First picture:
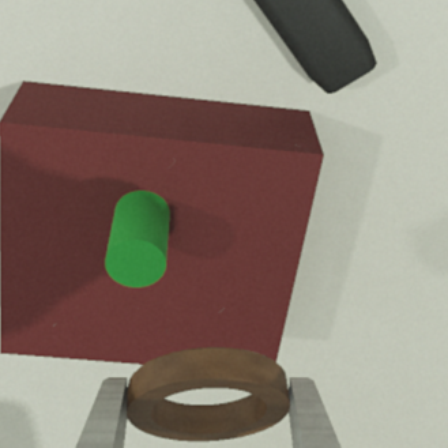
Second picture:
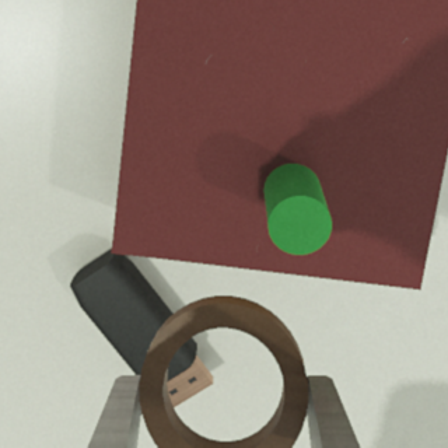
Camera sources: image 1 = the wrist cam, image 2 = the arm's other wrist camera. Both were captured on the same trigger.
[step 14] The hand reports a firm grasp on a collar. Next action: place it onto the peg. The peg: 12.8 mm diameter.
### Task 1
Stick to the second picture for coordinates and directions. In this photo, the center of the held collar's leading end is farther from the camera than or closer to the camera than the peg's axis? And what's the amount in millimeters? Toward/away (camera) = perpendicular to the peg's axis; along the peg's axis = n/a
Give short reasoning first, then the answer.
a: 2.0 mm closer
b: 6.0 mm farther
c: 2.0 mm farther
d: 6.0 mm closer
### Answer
The second picture: leading end at (224, 379), peg at (299, 225)
The first picture: leading end at (207, 382), peg at (135, 263)
Let g be the gap along the axis, d the offset away from the second picture's camera, and s the offset to the right in the second picture
s ≈ -15.4 mm
In the second picture it looks 19.6 mm out along the axis: 0.47 g + 0.88 d + 0.11 s = 19.6
In the first picture it looks 16.1 mm out along the axis: 0.68 g - 0.71 d + 0.18 s = 16.1
Solving: g = 34.0 mm, d = 6.0 mm
Answer: b

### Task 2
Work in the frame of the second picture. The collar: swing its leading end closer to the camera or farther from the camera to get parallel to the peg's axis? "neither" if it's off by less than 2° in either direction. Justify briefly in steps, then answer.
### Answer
Leading end at (224, 379)
10 mm back along its center line: (221, 410)
If it were straight, that would be at (223, 431)
The difference has a component of 18.9 px closer to the camera
At about 6.42 px/mm, that's 18.9 / 6.42 = 2.9 mm
Its tail end leans asin(2.9 / 10) = 17° that way, so its leading end points farther from the camera
Answer: Closer

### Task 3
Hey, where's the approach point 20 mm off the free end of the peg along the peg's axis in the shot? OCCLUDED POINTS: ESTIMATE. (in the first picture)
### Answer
(125, 343)

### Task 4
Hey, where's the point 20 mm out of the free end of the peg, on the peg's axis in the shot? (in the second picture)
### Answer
(312, 282)

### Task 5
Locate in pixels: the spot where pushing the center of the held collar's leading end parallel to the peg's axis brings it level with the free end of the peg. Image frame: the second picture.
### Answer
(226, 259)

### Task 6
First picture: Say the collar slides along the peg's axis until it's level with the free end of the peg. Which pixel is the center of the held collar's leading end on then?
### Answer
(205, 235)

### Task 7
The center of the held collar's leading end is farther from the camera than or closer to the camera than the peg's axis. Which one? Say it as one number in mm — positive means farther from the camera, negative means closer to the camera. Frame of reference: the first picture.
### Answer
-8.5

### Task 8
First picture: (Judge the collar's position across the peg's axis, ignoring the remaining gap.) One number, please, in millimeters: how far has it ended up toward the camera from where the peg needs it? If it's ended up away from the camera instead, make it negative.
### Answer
+8.5 mm
